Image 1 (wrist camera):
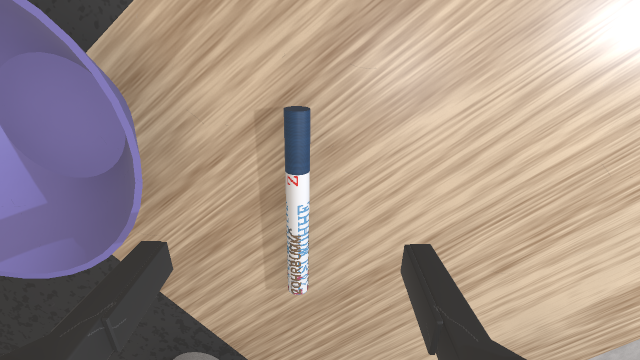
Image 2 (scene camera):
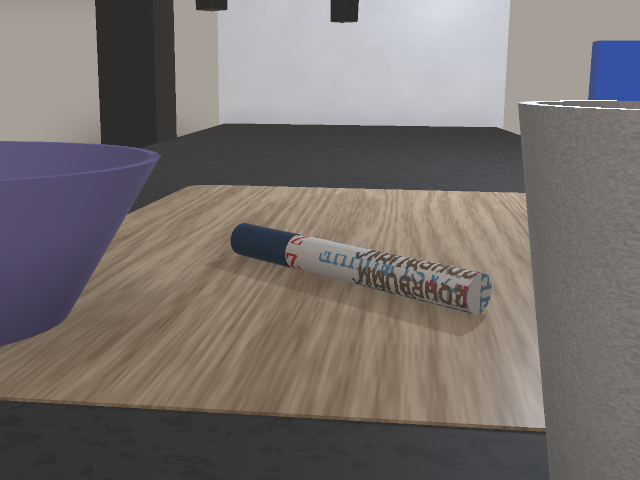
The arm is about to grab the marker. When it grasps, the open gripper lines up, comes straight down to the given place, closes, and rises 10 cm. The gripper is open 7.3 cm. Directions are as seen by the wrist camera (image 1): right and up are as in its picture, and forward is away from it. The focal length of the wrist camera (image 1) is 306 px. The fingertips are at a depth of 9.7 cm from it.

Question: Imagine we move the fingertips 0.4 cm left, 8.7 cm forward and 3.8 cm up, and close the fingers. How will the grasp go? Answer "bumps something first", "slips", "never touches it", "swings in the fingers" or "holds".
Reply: never touches it

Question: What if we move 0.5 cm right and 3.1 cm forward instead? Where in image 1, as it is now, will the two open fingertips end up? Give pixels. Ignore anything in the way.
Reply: [219, 235] and [394, 237]

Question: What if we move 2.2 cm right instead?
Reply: [239, 255] and [470, 258]

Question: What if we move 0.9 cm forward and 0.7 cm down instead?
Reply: [183, 269] and [394, 271]
